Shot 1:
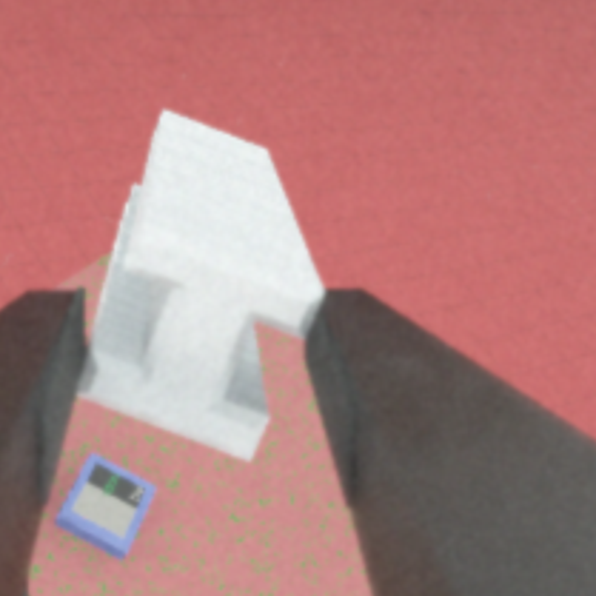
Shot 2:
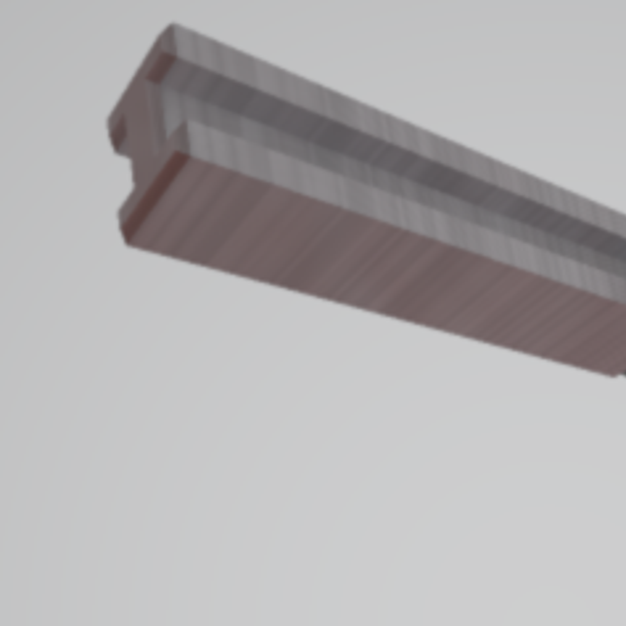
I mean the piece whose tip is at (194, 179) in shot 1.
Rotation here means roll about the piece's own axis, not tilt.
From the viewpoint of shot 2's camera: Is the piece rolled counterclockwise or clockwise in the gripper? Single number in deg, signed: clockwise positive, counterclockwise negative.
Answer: -22
